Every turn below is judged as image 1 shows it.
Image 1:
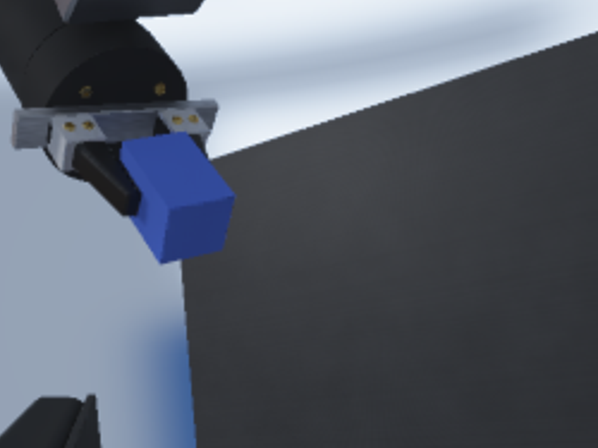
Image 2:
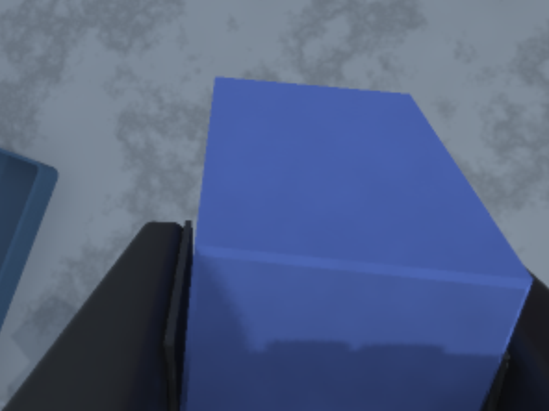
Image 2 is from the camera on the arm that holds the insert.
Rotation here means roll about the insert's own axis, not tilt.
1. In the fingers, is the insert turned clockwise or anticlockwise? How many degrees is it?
Anticlockwise, 5°
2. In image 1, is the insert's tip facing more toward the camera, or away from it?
Toward
